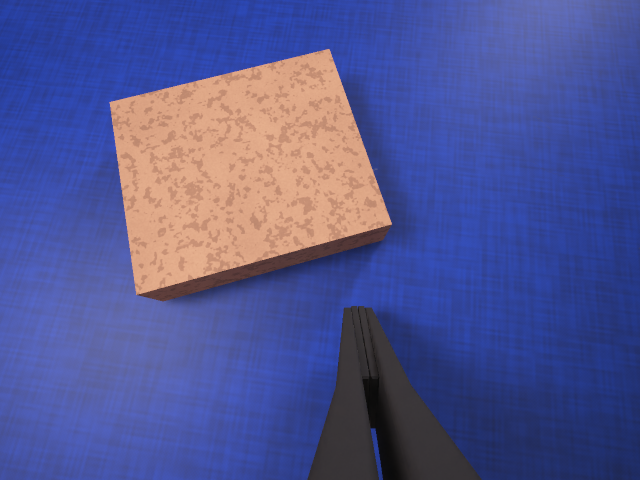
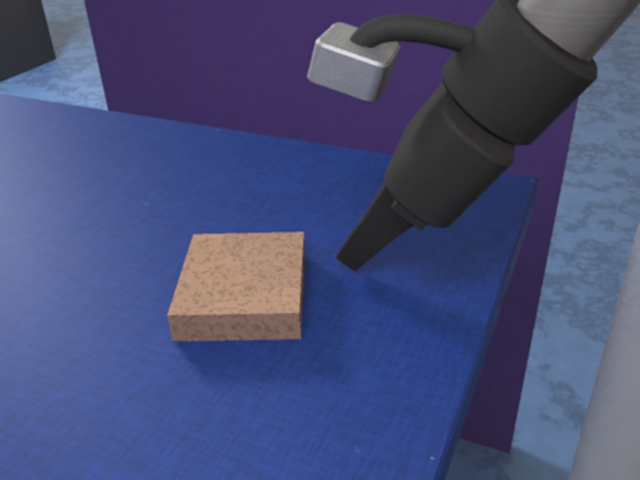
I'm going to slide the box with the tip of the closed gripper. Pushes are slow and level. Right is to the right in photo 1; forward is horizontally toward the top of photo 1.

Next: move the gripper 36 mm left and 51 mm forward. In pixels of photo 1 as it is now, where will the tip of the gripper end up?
(262, 195)

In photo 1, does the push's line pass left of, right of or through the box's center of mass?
Through it

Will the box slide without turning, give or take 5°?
Yes
